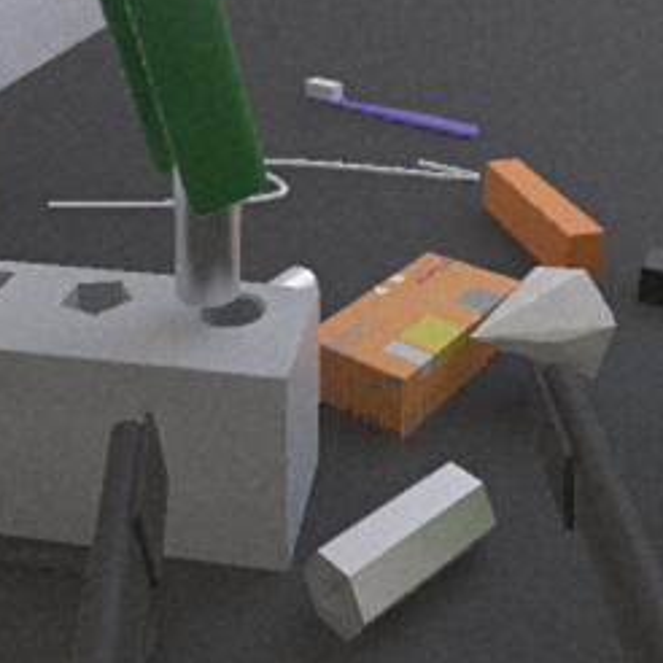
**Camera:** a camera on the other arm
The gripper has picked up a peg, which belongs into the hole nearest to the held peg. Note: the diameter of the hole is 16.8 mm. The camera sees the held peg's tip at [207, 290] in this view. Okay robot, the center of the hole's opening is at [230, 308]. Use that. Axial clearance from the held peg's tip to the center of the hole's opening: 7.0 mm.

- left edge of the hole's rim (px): [197, 310]
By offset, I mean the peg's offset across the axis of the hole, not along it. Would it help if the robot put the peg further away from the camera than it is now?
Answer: Yes
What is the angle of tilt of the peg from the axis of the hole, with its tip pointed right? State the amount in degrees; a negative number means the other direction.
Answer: -1.4
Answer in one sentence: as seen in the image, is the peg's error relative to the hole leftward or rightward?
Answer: Its error is leftward.
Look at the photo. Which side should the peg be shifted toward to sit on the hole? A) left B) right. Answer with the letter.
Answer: B
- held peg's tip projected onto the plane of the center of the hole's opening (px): [208, 315]
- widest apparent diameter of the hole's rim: 65 px
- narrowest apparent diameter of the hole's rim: 32 px
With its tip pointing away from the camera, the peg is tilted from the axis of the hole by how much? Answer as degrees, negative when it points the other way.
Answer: +3.0
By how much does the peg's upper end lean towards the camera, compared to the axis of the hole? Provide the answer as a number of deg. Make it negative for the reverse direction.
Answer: +3.0
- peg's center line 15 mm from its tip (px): [207, 237]
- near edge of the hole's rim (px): [231, 325]
